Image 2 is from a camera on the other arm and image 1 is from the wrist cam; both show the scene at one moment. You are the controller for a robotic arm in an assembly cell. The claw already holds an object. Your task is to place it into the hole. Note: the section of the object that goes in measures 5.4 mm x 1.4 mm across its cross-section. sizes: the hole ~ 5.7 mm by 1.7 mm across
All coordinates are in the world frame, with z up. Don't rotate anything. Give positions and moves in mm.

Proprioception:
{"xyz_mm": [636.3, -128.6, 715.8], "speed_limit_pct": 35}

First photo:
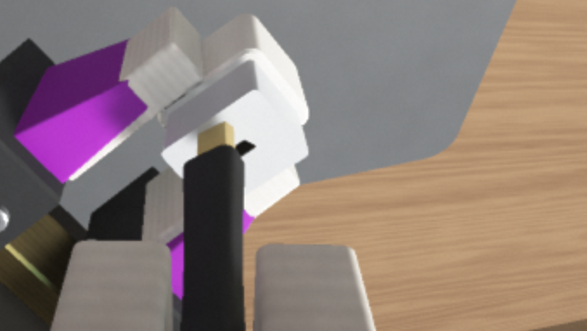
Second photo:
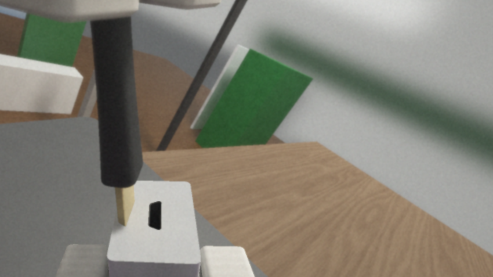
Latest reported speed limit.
35%
